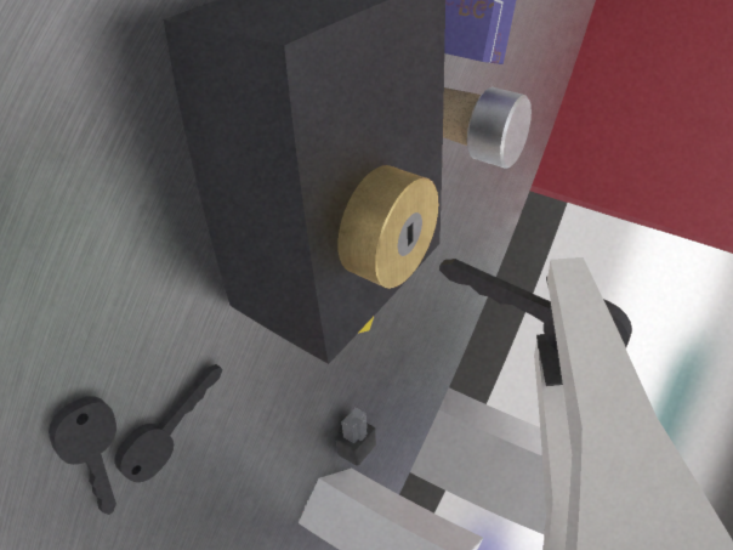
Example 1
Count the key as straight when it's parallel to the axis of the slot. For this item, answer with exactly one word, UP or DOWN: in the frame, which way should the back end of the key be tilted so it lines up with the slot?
UP
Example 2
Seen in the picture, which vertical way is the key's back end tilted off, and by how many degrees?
Down, 4°
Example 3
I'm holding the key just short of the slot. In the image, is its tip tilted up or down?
Up
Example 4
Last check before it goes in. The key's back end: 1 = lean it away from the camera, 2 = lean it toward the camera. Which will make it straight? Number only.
2
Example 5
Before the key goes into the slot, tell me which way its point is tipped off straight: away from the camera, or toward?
Toward
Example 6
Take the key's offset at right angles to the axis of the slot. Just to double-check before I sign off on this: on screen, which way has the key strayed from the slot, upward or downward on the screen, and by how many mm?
Downward, 4.3 mm
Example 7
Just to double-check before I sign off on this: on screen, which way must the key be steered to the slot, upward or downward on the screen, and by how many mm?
Upward, 4.3 mm
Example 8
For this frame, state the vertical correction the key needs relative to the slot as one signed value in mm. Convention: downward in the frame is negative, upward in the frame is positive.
+4.3 mm
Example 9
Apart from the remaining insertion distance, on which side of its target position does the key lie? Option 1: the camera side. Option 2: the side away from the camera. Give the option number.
1
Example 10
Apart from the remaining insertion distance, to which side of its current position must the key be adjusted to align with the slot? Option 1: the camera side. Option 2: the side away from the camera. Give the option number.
2
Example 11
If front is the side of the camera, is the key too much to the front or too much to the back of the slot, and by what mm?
Too much to the front, 2.0 mm.
